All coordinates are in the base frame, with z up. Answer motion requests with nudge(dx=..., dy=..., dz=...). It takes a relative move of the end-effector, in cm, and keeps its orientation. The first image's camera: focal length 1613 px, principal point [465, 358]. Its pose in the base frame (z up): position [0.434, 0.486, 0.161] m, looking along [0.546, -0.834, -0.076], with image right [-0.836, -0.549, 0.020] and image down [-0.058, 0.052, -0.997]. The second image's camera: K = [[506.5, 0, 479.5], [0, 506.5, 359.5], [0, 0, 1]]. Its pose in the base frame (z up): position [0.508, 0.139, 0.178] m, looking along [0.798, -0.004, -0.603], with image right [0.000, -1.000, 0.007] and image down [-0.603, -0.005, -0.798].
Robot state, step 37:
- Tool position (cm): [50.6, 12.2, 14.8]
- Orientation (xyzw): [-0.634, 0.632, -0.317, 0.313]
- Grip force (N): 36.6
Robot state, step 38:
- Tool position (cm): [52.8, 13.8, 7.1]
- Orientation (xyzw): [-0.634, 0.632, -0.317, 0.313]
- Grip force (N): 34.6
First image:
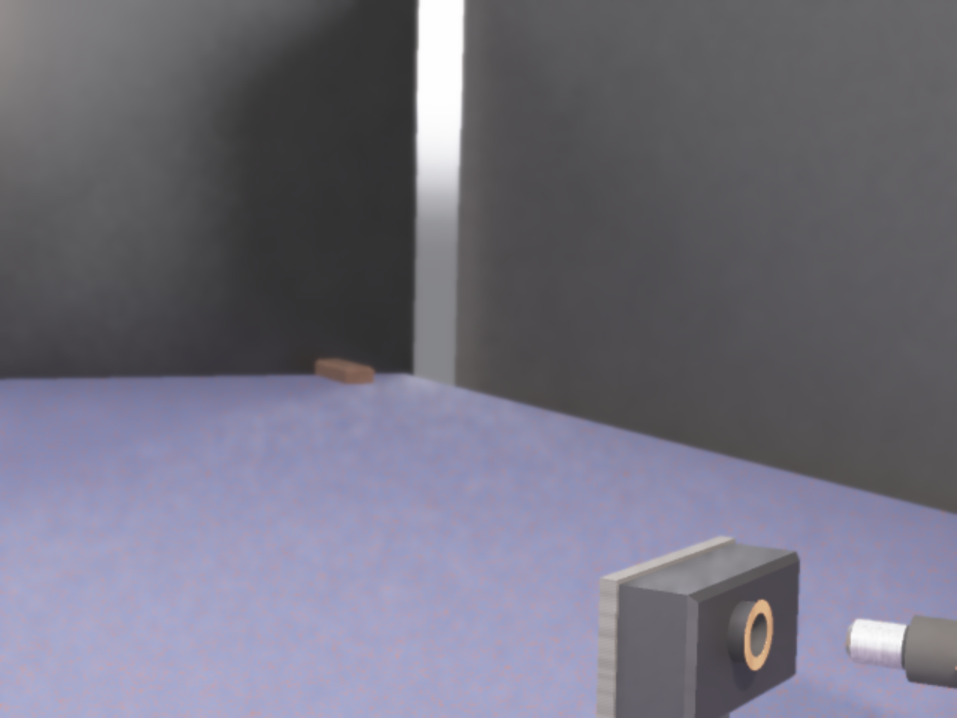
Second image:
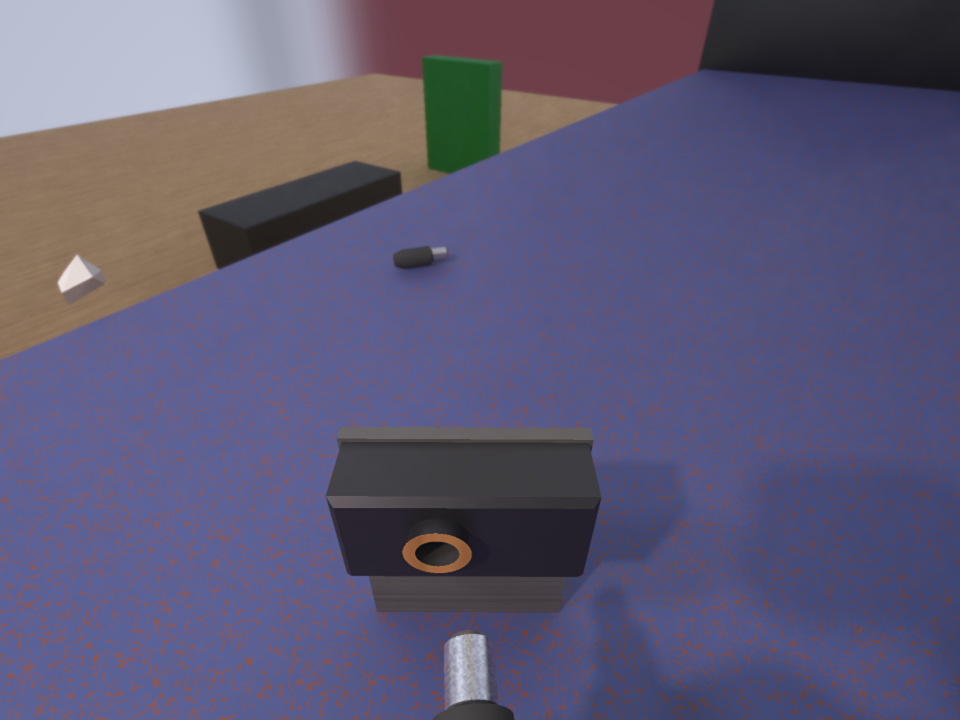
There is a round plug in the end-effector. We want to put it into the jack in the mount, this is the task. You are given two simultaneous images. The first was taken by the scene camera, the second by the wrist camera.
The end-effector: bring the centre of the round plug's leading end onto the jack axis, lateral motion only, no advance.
nudge(dx=0.0, dy=0.7, dz=0.0)
